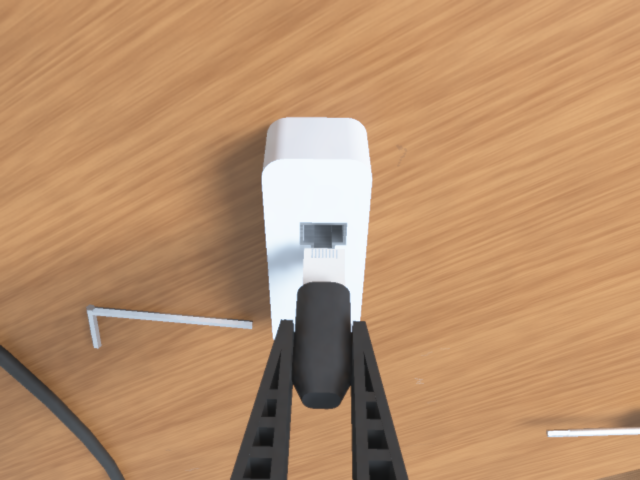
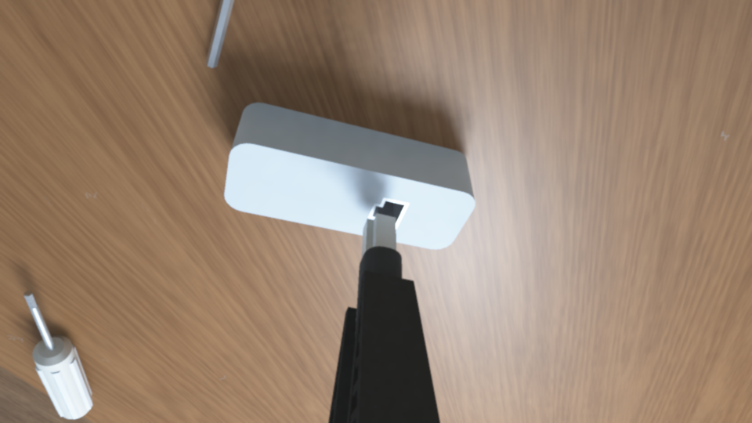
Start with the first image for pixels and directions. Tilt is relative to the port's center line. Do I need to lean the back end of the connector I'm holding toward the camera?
Yes.
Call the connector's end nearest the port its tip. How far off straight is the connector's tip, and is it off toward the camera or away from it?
2°, toward the camera
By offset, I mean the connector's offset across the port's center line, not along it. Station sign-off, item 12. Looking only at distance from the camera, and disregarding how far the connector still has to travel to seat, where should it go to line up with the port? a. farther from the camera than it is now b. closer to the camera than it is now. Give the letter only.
b
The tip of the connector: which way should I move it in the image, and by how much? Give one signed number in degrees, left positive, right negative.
2°
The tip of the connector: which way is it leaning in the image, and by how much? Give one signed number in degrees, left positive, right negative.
-2°
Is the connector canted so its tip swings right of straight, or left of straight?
Right
